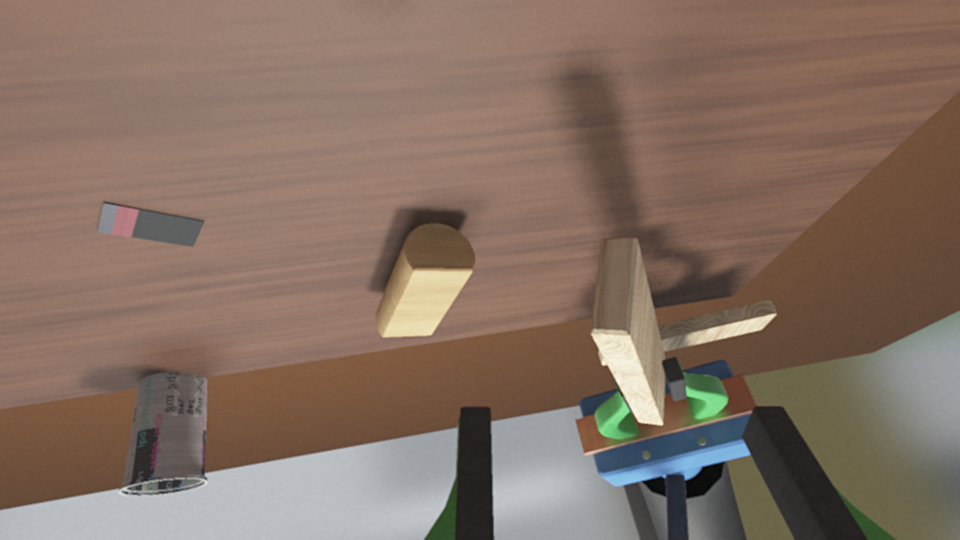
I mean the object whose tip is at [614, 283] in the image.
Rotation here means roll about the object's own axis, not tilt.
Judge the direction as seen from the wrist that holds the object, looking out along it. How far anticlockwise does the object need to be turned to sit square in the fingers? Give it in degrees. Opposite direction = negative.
-22.0
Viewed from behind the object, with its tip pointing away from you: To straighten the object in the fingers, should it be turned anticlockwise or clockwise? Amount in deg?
22.0° clockwise
